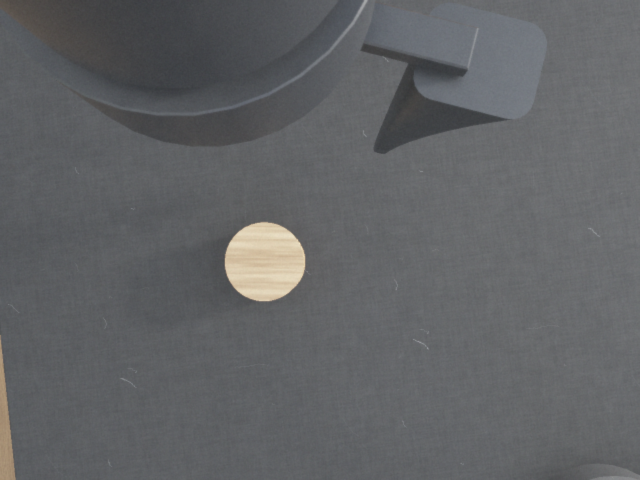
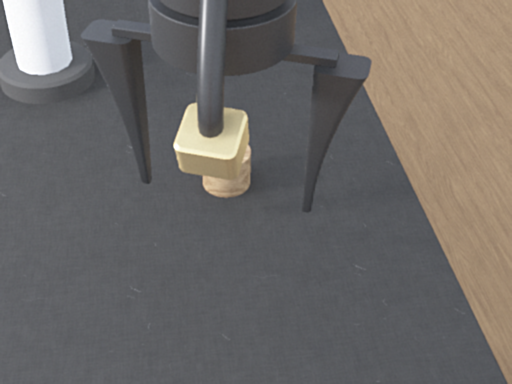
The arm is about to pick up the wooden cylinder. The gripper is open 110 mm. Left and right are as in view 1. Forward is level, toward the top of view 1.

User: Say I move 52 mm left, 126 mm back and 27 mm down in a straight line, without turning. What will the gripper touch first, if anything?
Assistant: Nothing
